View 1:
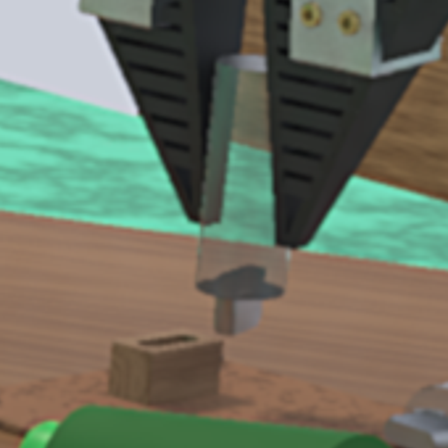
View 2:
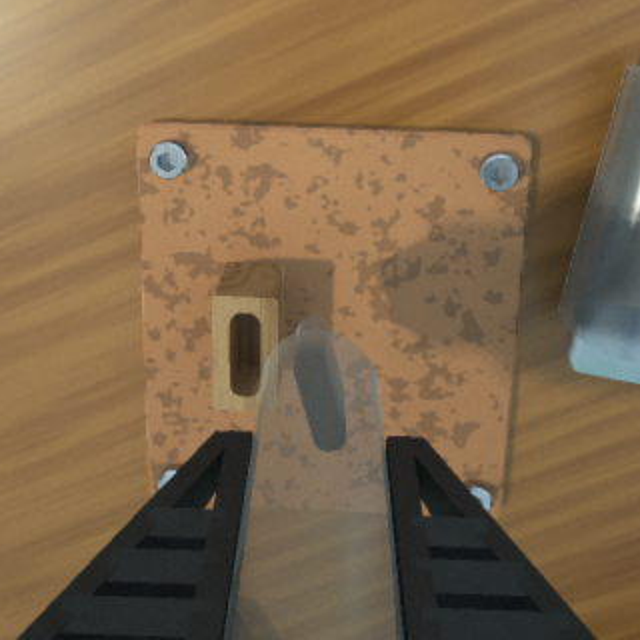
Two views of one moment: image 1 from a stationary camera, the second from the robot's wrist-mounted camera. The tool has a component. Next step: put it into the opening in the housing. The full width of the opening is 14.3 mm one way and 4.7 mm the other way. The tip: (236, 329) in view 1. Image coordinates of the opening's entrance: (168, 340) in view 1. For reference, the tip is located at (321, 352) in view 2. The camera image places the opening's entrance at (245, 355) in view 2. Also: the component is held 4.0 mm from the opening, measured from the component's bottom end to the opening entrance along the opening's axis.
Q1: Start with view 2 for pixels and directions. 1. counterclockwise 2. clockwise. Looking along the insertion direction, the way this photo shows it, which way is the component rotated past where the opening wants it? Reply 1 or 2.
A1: 1
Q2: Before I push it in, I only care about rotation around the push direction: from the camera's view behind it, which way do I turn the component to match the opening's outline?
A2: Clockwise
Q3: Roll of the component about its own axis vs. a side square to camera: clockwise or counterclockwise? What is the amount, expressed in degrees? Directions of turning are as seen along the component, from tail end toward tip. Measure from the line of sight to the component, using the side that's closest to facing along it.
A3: Counterclockwise, 15°
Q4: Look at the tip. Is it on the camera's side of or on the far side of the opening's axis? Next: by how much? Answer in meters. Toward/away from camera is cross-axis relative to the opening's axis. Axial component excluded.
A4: Camera's side, 0.006 m
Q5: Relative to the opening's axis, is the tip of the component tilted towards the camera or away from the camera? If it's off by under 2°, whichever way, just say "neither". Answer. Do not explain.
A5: neither
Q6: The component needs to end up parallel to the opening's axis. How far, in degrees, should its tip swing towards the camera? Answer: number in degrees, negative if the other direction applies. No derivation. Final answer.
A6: -1
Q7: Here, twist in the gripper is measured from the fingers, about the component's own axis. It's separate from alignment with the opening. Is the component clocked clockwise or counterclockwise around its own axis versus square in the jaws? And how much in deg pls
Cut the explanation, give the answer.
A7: Counterclockwise, 15°
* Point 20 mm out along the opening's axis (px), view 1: (178, 228)
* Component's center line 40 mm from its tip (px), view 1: (259, 102)
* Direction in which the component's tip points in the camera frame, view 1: [-0.10, 0.99, 0.11]
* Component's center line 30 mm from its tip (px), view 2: (316, 562)
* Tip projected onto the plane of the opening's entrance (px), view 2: (322, 334)
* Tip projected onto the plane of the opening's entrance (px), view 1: (234, 351)
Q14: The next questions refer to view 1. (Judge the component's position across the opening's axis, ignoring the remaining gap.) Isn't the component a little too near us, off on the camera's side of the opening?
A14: Yes
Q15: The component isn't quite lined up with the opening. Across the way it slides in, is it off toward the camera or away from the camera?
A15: toward
